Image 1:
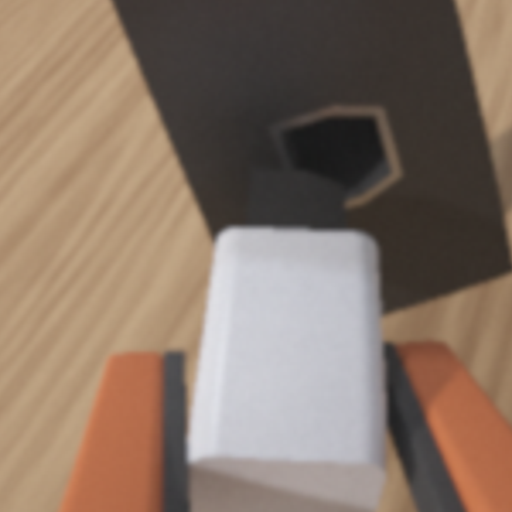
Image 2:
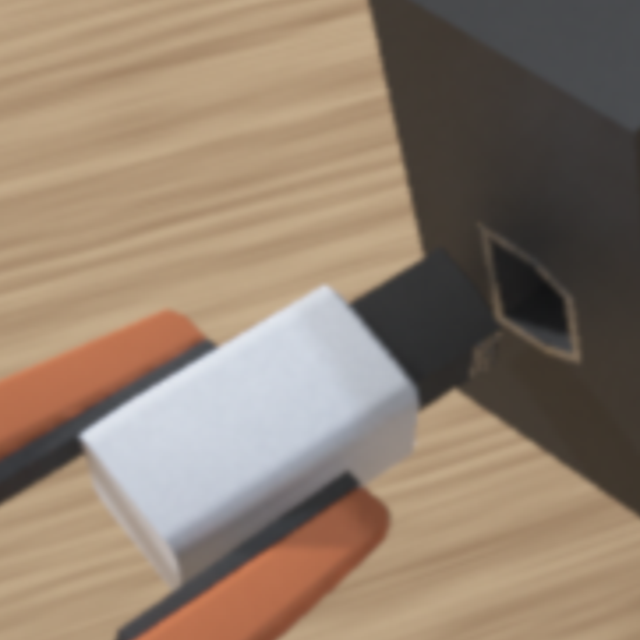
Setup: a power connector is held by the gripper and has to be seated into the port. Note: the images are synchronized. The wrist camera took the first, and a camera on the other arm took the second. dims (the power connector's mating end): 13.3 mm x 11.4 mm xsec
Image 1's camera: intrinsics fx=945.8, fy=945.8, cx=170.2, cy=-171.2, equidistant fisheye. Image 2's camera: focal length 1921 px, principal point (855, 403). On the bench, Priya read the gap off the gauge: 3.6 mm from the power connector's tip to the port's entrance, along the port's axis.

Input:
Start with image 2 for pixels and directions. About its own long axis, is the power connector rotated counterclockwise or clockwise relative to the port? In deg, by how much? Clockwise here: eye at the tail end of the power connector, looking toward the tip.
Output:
clockwise, 19 degrees

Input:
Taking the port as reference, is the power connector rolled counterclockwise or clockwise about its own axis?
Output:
clockwise

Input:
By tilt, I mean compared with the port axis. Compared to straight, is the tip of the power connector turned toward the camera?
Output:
Yes

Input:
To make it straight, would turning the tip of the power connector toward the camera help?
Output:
No

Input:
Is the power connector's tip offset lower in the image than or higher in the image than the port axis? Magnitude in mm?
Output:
higher, 4 mm

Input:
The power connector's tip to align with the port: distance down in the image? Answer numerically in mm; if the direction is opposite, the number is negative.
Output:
4

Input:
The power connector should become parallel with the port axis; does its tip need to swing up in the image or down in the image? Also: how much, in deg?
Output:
up, 6 degrees

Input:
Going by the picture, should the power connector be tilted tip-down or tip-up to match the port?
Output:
tip-up

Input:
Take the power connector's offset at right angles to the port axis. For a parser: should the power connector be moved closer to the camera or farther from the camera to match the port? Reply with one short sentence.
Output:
It should be moved closer to the camera.

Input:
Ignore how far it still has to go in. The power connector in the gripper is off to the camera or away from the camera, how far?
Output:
Away from the camera, 7 mm.

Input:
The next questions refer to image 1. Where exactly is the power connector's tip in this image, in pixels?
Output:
(295, 211)

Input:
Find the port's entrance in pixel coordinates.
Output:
(339, 159)

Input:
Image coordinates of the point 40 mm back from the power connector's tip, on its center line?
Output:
(282, 479)

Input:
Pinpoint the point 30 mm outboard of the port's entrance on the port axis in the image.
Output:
(382, 325)

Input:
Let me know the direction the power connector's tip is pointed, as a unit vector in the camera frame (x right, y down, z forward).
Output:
[0.13, -0.30, 0.94]

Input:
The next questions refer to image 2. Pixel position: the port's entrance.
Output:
(532, 301)

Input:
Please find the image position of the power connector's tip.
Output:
(469, 308)

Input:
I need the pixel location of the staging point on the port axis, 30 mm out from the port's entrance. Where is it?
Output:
(331, 463)

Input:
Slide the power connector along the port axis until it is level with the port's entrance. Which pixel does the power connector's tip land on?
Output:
(491, 291)

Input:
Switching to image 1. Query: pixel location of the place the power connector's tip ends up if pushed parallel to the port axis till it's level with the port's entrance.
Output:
(292, 194)
